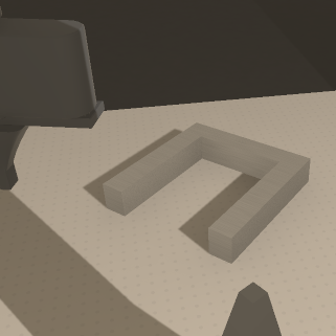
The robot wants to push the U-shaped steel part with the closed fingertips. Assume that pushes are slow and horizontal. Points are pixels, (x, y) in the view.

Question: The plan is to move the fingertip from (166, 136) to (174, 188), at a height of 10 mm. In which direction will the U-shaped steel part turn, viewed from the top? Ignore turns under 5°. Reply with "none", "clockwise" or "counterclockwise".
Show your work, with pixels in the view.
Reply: In the view, it goes mostly down.
The center of mass is at (220, 175).
The push's line passes left of the center of mass.
Pushing down, left of the center of mass, turns it counterclockwise.
Answer: counterclockwise
